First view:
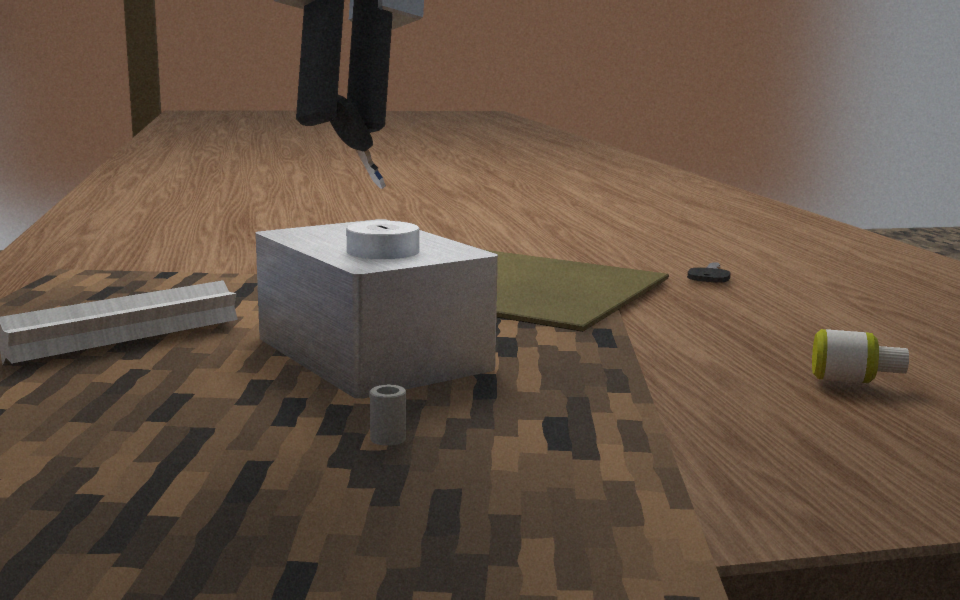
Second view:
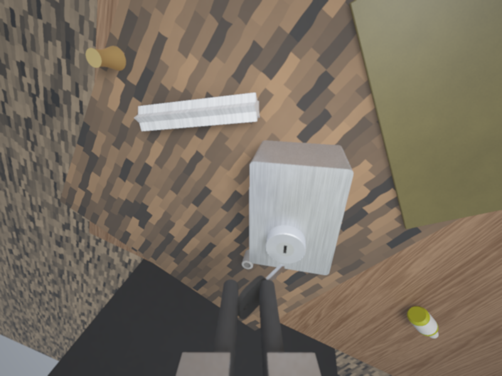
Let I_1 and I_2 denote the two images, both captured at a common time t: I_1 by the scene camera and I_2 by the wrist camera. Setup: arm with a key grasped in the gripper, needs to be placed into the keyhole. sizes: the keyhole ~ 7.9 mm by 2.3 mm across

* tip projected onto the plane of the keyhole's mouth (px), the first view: (383, 227)
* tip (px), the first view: (382, 187)
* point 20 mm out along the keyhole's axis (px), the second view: (282, 270)
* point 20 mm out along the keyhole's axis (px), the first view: (382, 178)
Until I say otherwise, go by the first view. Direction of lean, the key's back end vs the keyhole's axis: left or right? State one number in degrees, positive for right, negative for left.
-26
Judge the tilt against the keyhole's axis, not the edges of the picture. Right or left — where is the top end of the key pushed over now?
It is pushed over to the left.
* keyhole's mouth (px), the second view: (285, 249)
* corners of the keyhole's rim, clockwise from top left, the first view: (375, 225), (380, 225), (390, 228), (385, 229)
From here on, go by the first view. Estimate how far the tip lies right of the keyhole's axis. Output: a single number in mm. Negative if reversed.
0.0
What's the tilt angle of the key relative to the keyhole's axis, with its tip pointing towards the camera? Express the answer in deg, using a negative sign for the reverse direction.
-19
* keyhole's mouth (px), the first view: (382, 227)
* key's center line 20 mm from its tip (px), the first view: (359, 146)
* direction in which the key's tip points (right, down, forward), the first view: [0.40, 0.75, 0.53]
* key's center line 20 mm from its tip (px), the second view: (264, 285)
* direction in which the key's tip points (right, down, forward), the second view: [0.69, -0.37, 0.62]
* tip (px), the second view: (283, 266)
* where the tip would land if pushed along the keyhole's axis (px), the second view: (285, 249)
